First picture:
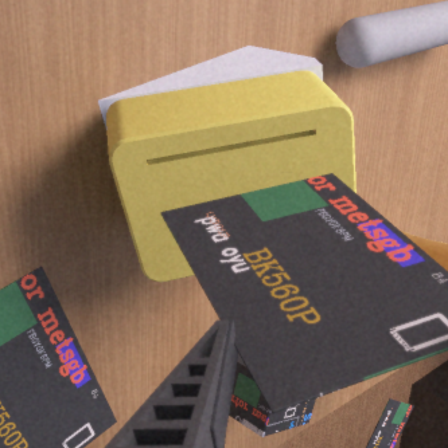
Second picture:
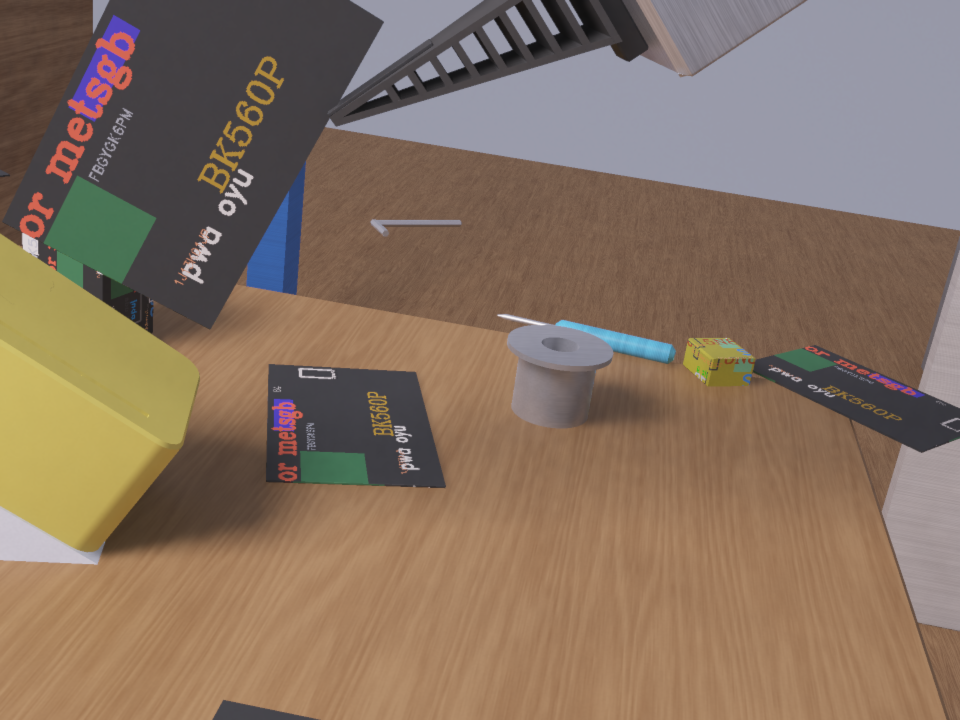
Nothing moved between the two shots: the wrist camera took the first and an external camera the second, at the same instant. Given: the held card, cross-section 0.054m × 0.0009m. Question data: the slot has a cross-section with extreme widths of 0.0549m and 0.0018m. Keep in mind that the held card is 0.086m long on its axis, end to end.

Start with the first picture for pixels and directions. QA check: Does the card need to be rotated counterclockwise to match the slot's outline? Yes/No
Yes

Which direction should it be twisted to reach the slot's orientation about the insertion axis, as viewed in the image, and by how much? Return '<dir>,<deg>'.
counterclockwise,3

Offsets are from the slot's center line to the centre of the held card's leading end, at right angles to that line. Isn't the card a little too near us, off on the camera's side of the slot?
No

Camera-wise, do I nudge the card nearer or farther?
nearer

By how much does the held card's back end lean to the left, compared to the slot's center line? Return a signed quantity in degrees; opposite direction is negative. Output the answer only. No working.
-8

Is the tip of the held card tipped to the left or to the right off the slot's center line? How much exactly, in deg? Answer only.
left, 8 degrees
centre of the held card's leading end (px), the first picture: [250, 192]
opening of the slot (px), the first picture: [234, 146]
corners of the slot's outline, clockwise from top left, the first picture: [148, 159], [314, 129], [314, 134], [149, 165]
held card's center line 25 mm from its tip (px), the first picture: [282, 229]
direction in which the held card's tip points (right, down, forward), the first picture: [-0.44, -0.53, 0.73]
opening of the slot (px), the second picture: [51, 354]
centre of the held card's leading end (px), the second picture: [108, 277]
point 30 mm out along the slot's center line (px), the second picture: [122, 261]
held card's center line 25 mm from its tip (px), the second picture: [154, 189]
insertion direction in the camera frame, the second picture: [-0.64, 0.73, 0.24]
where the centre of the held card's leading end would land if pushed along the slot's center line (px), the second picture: [56, 345]
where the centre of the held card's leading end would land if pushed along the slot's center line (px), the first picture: [236, 162]
